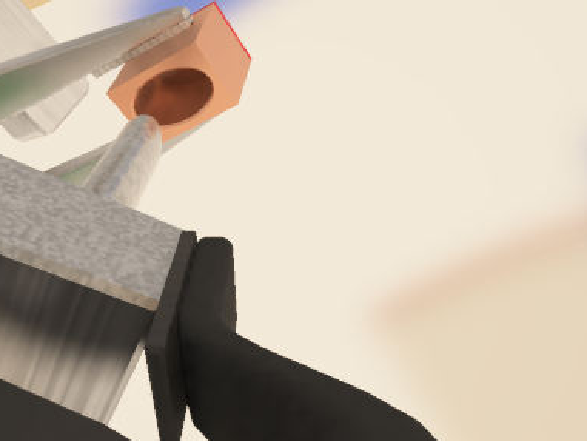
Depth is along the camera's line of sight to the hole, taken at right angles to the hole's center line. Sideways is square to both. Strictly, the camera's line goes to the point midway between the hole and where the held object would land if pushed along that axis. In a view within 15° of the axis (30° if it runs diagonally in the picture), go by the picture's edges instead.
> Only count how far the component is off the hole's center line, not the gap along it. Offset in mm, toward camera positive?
-1.9 mm
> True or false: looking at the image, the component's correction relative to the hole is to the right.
True
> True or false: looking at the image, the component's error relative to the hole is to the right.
False
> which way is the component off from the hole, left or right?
left
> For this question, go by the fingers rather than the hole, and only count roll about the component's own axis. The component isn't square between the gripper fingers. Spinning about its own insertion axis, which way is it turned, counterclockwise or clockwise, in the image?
clockwise
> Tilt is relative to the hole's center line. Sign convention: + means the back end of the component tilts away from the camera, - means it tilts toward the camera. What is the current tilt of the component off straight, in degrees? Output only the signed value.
-13
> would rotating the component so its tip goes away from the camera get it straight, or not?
no
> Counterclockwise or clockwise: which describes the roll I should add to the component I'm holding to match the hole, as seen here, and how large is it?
Clockwise, 34°.
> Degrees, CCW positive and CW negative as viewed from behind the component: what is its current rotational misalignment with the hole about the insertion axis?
34°
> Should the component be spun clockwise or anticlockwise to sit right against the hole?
clockwise
